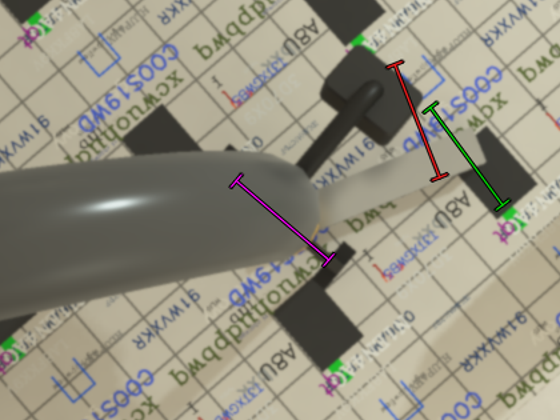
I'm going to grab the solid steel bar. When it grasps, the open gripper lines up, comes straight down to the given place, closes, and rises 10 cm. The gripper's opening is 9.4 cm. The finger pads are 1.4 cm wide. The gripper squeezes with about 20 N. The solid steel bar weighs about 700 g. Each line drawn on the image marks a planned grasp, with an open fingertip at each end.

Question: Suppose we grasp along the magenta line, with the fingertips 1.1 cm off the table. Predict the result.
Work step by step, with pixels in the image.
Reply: Open fingertips: [236, 180] and [328, 259]
Way in: clear.
The fingers overlap it by 0.7 cm from their tips.
Width at the pads: 3.6 cm
Once gripped, the pads press on it about 15° from head-on.
Weight: about 700 g
Center of mass: [377, 185], 7.6 cm horizontally from the middle of where it's gripped
That's more twist than the pads can resist.
Answer: It swings in the fingers, since they grip too far from its center of mass.
